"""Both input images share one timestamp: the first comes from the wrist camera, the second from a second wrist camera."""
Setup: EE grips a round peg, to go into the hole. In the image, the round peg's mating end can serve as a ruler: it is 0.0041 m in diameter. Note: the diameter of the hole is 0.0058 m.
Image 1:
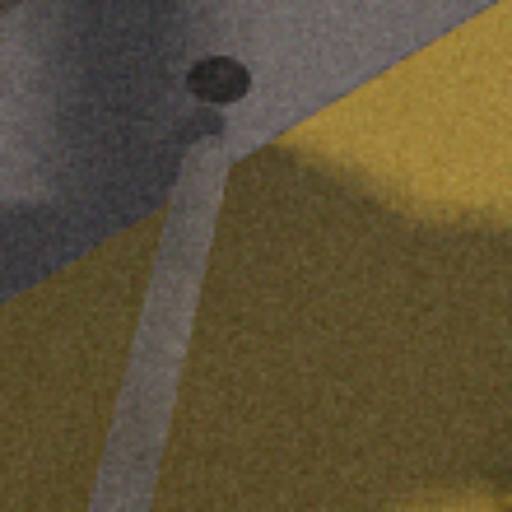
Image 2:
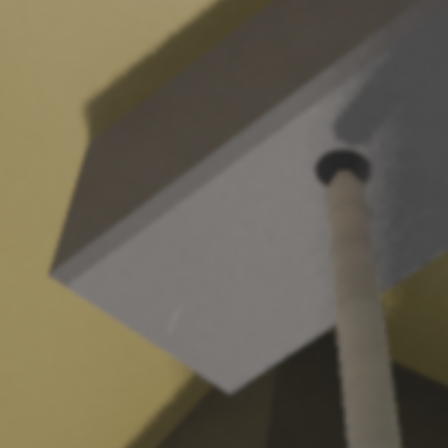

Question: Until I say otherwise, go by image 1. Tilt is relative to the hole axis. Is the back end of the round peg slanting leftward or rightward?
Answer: It slants leftward.

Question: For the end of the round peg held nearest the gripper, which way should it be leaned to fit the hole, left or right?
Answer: right

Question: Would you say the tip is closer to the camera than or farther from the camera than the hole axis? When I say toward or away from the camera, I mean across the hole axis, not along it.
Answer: farther

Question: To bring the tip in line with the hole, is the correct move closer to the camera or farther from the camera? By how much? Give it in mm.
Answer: closer, 3.3 mm

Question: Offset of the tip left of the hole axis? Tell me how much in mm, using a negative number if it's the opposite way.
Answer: 0.4
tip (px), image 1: (211, 141)
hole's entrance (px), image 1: (219, 80)
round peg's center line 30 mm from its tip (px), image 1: (144, 409)
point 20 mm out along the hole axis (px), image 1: (211, 243)
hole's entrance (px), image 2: (343, 170)
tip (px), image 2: (343, 176)
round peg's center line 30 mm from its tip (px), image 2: (372, 431)
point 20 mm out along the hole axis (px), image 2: (330, 321)
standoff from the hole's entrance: 4.5 mm
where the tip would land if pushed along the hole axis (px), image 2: (346, 146)
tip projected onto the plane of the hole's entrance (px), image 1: (213, 107)
